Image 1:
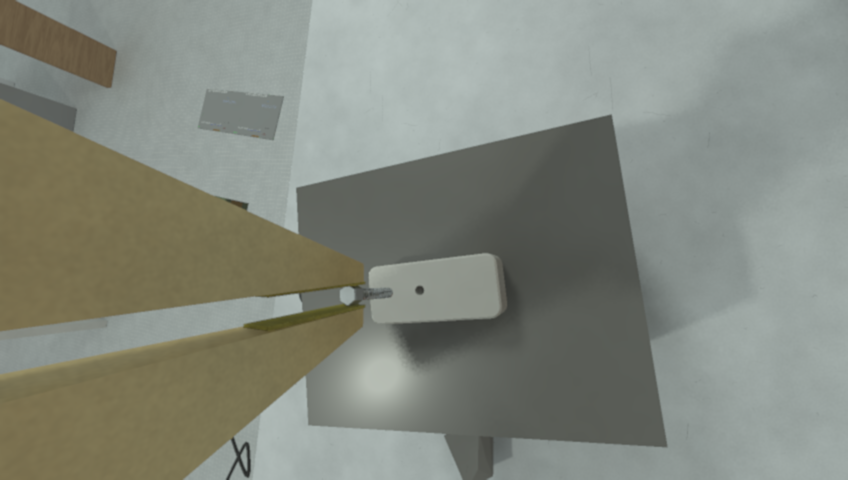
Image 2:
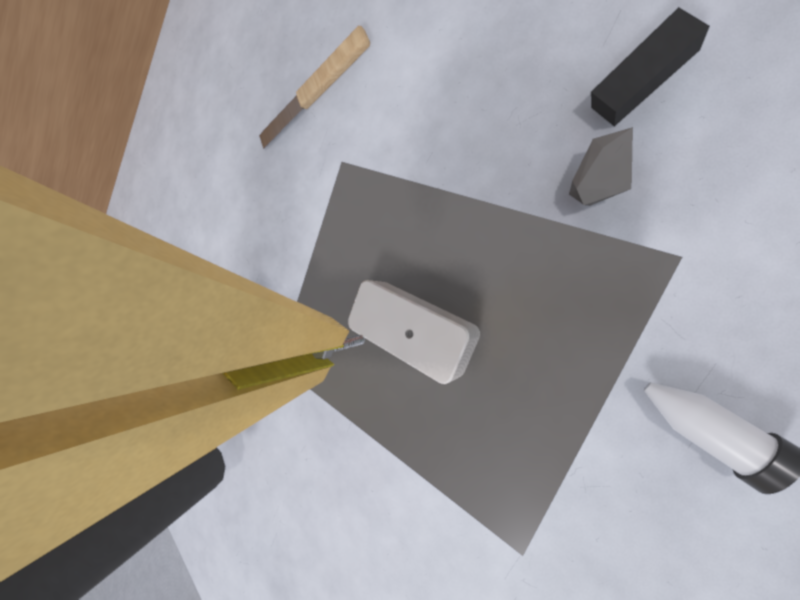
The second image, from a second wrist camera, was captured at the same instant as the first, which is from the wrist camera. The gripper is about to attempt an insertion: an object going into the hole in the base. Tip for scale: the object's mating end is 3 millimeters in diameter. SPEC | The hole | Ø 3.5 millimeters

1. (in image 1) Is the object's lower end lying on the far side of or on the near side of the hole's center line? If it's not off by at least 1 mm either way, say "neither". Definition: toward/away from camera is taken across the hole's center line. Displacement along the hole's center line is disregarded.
near side

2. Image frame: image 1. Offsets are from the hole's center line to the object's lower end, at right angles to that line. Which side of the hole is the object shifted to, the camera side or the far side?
The camera side, 1.6 mm.

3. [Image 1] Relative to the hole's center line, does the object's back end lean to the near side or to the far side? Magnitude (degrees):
4° to the far side

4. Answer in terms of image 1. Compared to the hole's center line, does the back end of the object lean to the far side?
yes

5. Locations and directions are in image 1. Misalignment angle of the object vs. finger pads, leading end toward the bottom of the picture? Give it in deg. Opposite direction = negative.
+4

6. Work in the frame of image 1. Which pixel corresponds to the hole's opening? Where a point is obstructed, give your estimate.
x=419, y=290

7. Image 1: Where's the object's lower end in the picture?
x=388, y=292

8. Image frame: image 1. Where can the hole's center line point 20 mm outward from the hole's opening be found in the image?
x=394, y=293

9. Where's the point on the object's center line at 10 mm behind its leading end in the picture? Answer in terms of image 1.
x=368, y=293

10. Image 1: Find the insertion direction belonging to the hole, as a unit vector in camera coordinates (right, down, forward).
[0.36, 0.08, 0.93]

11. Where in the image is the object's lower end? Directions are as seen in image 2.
x=360, y=339

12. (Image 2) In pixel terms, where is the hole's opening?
x=409, y=334

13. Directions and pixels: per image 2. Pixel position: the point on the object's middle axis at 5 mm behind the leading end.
x=350, y=341

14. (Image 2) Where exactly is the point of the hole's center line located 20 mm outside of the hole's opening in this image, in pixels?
x=378, y=338

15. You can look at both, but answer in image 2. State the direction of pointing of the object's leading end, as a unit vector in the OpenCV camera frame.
[0.46, -0.03, 0.89]

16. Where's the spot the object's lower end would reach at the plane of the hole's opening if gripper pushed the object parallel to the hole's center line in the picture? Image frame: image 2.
x=405, y=333

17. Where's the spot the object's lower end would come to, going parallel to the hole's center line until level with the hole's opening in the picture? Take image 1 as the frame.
x=423, y=288
